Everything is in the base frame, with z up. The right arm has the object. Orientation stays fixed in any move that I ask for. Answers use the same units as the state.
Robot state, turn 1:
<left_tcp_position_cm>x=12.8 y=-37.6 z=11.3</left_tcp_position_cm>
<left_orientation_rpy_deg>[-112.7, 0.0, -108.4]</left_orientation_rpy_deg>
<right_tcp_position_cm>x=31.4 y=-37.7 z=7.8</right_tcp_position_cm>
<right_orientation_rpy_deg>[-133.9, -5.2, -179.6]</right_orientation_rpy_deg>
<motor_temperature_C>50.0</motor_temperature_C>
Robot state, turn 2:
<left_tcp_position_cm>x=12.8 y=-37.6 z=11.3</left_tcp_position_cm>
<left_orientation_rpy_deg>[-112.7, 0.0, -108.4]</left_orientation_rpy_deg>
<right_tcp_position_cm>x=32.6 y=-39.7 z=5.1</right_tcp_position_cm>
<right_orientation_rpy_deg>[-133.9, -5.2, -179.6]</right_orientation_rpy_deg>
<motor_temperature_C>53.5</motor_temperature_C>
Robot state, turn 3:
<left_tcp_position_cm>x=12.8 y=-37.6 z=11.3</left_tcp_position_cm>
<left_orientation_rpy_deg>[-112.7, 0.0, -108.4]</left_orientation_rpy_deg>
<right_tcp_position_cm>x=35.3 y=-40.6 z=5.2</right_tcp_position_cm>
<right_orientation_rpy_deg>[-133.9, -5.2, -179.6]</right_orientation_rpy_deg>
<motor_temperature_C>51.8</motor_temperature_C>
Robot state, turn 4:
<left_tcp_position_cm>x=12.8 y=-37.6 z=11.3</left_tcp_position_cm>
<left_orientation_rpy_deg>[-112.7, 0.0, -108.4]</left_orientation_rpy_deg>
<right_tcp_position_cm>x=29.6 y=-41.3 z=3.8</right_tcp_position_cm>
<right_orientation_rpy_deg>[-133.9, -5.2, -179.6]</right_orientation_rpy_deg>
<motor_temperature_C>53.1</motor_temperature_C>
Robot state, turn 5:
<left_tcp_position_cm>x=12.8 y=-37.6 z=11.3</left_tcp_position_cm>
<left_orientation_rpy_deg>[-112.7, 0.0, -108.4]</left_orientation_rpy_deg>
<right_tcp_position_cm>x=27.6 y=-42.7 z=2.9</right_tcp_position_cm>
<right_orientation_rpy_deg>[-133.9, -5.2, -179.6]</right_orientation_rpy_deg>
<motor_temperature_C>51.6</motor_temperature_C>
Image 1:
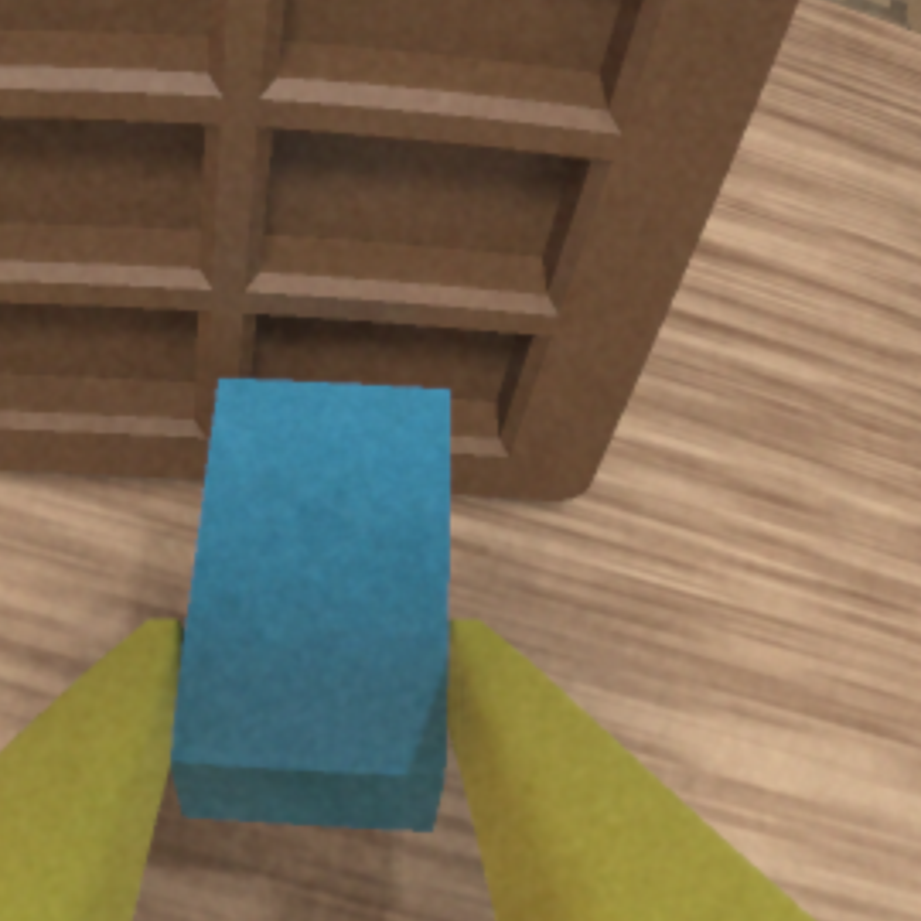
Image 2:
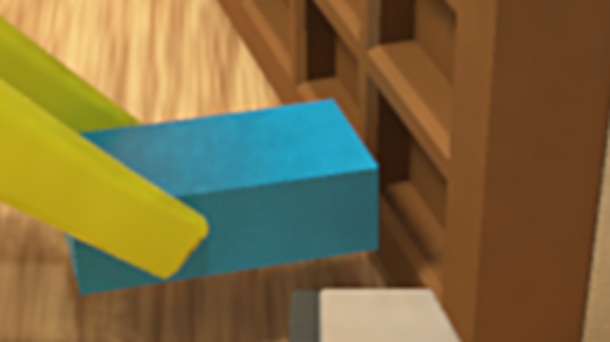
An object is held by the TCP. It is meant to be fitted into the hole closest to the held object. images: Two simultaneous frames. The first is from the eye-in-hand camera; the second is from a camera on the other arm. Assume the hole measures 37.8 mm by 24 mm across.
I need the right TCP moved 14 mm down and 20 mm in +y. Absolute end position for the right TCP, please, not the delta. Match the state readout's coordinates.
x=27.6 y=-40.7 z=1.5
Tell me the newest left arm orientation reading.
[-112.7, 0.0, -108.4]
